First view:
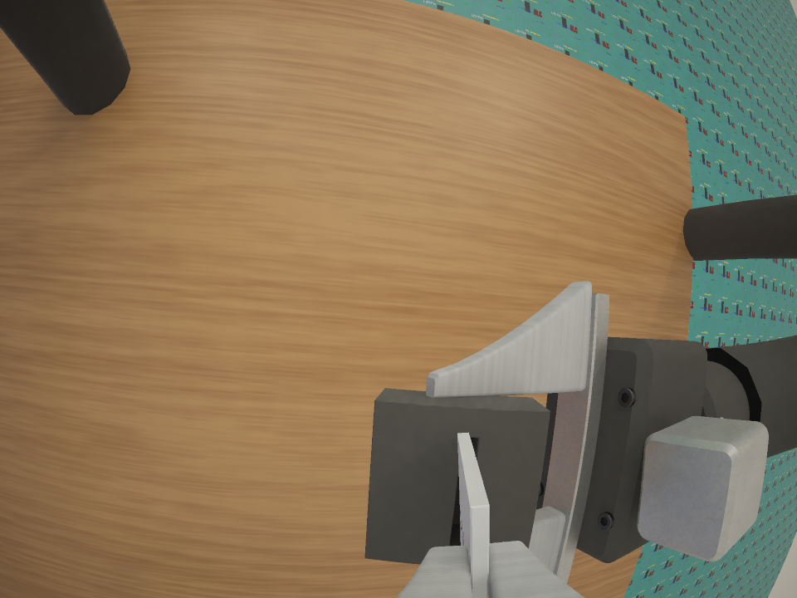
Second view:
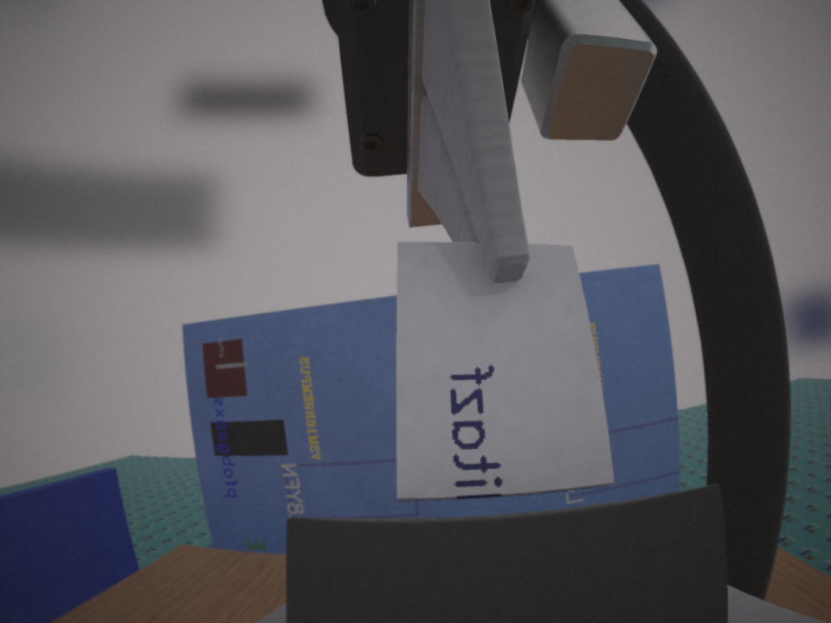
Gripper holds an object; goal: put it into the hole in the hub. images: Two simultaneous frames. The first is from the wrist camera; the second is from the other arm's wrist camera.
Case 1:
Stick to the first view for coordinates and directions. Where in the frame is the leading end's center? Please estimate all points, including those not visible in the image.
[464, 492]
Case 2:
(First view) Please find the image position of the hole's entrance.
[463, 498]
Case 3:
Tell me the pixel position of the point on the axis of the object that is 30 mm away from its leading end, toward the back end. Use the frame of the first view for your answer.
[478, 583]
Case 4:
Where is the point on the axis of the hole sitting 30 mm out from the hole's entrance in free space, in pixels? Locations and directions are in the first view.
[475, 587]
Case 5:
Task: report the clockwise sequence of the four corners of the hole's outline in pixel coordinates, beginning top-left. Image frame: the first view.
[462, 437], [478, 438], [463, 551], [448, 551]
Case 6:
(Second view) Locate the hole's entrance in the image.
[491, 516]
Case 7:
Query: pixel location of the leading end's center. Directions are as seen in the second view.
[509, 496]
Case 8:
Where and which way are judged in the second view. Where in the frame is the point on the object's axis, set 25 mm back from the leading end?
[492, 291]
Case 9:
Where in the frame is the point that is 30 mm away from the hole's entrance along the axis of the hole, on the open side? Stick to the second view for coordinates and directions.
[474, 272]
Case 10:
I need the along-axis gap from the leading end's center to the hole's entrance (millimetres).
2.1 mm
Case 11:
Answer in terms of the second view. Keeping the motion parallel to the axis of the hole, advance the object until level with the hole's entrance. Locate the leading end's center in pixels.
[510, 514]
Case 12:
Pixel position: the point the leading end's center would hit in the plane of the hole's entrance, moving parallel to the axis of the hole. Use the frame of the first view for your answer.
[464, 488]
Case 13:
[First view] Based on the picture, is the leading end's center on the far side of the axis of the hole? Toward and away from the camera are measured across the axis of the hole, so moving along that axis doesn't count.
No
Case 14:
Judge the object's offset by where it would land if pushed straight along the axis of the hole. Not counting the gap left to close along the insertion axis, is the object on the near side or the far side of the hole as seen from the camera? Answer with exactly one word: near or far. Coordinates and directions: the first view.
near
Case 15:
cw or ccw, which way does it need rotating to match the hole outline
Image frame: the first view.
cw
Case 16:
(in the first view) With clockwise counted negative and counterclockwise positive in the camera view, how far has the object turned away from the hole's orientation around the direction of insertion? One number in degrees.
+8°
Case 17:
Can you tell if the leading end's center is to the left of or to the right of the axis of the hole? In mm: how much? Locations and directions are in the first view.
Right, 0.4 mm
